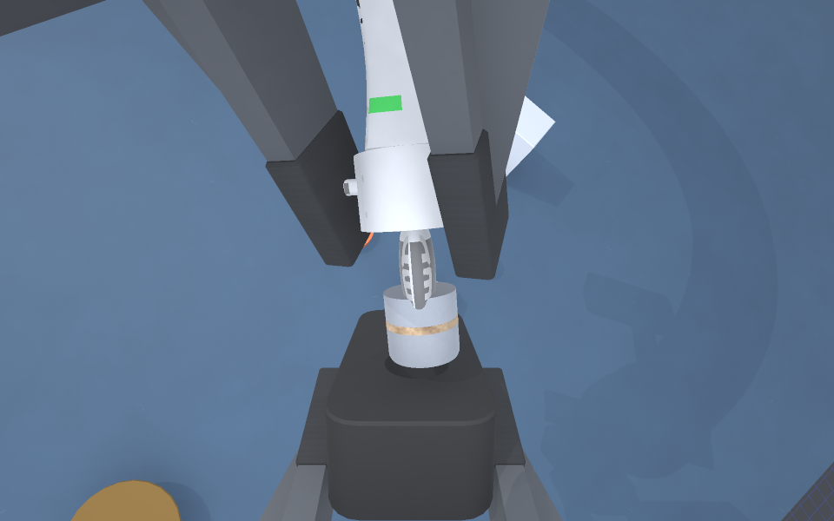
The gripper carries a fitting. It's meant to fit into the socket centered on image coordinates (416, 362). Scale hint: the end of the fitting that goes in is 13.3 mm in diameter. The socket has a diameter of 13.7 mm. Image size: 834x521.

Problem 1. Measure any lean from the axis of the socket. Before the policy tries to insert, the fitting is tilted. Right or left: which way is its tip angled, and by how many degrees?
Right, 5 degrees
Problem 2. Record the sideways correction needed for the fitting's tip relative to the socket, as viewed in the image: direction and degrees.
Left, 5°
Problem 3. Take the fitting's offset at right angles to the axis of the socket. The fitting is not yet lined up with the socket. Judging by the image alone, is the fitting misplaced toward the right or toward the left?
Toward the right
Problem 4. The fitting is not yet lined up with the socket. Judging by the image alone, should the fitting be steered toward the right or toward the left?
Toward the left
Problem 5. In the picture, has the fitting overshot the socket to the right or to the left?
It has overshot to the right.
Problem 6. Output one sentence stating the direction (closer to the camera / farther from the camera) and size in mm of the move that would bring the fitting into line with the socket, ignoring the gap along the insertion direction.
Move it 7.9 mm farther from the camera.
